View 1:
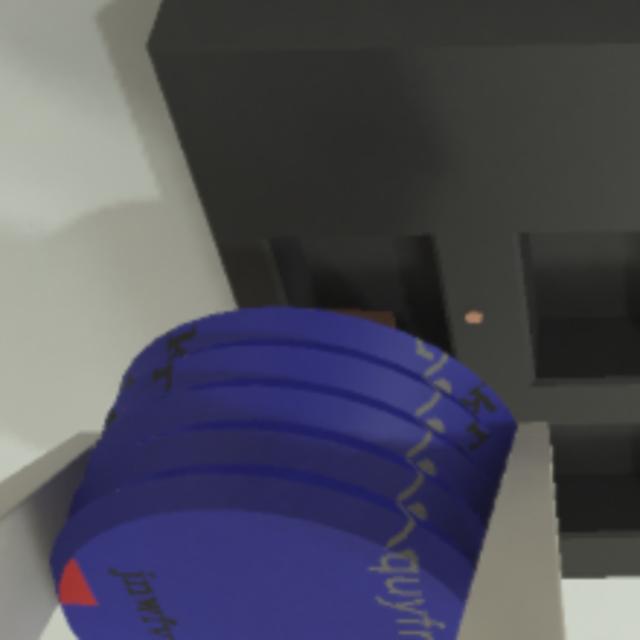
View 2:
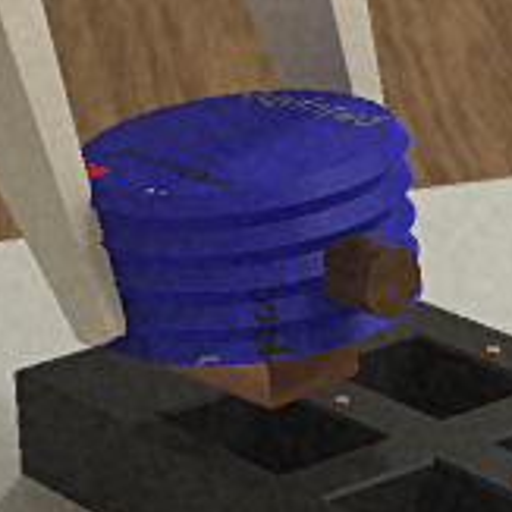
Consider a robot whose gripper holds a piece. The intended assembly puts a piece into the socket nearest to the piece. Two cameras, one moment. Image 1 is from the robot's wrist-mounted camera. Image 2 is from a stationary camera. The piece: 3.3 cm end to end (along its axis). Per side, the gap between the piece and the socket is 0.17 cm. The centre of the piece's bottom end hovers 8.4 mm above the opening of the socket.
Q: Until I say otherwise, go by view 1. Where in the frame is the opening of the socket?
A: (367, 317)

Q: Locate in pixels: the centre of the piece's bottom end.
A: (344, 376)

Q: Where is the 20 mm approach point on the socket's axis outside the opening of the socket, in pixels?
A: (345, 460)

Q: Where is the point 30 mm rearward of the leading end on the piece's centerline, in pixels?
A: (282, 608)

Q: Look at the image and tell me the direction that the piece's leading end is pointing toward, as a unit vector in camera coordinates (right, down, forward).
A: [0.05, -0.69, 0.72]

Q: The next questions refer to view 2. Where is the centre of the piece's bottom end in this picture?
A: (261, 372)

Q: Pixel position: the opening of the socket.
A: (270, 425)

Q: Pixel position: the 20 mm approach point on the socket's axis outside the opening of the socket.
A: (267, 288)

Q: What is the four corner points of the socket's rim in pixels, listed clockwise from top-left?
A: (159, 414), (262, 380), (386, 437), (280, 473)

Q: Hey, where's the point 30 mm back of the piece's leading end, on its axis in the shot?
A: (236, 161)

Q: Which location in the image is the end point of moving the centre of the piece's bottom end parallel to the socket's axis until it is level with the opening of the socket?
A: (262, 429)

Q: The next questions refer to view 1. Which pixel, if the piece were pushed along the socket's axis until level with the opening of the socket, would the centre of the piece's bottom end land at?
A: (354, 320)

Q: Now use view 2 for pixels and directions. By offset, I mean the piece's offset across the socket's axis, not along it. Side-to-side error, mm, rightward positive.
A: -1 mm

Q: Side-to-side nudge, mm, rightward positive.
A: 1 mm

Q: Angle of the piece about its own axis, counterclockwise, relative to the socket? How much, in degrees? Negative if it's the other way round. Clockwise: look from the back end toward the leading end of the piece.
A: 0

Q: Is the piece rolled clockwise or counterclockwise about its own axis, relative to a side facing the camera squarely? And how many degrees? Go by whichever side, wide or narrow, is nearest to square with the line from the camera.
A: counterclockwise, 35°

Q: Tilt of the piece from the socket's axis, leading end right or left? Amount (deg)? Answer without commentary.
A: right, 5°

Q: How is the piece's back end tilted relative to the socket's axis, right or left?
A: left

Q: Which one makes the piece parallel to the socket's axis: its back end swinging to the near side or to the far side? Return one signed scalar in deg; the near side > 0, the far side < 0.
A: 0

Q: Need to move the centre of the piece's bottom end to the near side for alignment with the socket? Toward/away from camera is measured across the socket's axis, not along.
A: no

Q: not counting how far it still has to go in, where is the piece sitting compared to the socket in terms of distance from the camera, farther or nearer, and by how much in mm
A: nearer, 1 mm

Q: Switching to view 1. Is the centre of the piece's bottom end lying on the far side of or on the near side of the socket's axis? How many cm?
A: far side, 0.1 cm

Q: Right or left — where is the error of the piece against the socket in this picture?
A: Left
